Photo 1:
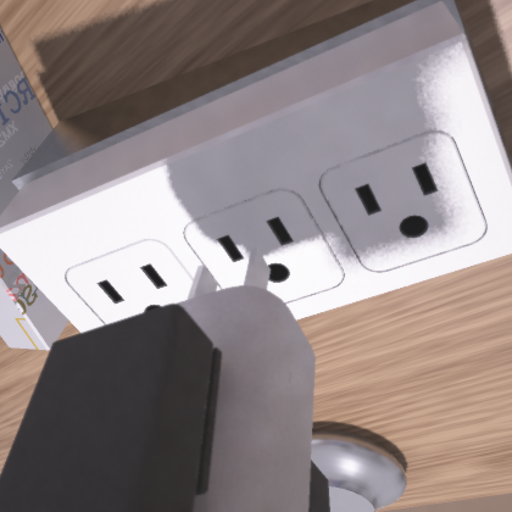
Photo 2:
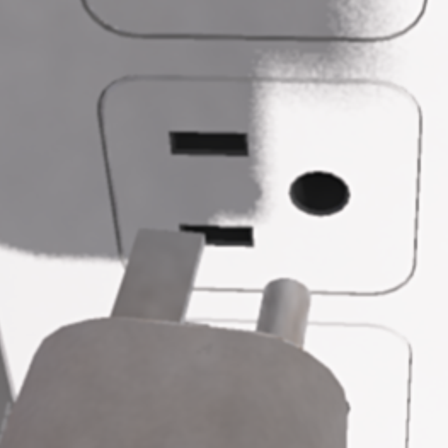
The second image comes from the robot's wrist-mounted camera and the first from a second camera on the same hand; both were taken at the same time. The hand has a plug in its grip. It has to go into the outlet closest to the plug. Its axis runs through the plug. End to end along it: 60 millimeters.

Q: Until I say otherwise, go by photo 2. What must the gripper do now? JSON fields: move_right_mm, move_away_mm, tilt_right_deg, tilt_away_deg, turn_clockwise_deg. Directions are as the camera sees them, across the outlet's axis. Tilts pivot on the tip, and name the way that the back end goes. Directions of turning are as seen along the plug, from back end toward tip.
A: {"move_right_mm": 2.1, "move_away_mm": -3.2, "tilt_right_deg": 4, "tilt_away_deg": -2, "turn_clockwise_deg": -1}
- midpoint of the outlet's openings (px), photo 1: [265, 255]
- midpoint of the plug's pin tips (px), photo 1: [244, 284]
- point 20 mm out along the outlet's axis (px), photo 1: [258, 323]
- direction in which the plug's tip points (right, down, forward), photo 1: [0.09, -0.47, 0.88]
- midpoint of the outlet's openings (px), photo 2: [262, 192]
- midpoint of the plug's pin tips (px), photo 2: [228, 285]
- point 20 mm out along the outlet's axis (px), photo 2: [243, 343]
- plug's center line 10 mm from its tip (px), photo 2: [208, 367]
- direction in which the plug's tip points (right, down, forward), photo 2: [0.13, -0.59, 0.80]
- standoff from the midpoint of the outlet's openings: 10.3 mm
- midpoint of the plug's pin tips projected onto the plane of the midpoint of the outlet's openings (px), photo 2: [239, 212]
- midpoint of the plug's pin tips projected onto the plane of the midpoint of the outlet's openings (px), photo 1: [249, 252]
